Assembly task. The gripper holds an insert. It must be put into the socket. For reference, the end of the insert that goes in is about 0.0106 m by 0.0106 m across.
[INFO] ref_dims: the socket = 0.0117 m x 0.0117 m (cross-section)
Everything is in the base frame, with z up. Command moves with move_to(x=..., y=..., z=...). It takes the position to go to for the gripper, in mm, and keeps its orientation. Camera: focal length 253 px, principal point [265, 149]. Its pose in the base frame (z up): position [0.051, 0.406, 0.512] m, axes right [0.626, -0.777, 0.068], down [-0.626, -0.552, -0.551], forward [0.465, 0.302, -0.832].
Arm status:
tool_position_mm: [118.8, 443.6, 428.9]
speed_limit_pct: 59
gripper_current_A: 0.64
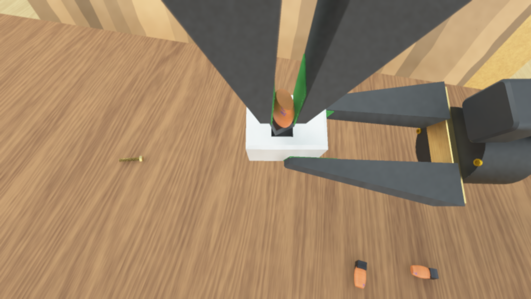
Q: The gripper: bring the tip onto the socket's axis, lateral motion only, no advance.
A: move_to(x=120.1, y=442.7, z=429.2)
